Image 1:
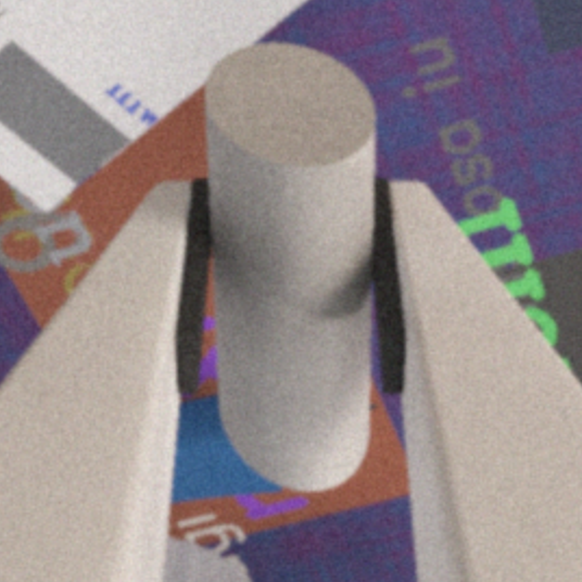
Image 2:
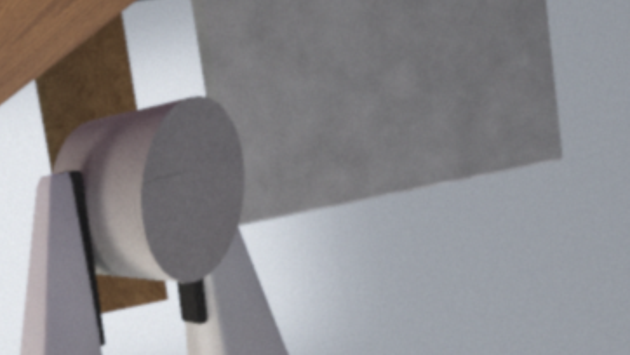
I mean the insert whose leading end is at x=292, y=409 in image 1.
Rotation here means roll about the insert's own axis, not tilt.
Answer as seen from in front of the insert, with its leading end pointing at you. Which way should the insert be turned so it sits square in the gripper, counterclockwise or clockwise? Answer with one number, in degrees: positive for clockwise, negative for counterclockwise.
-13
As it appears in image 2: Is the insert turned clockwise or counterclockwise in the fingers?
clockwise
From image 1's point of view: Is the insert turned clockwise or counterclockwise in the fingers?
counterclockwise
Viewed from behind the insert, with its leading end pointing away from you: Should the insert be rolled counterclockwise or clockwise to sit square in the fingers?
clockwise
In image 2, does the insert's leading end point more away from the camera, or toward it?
toward
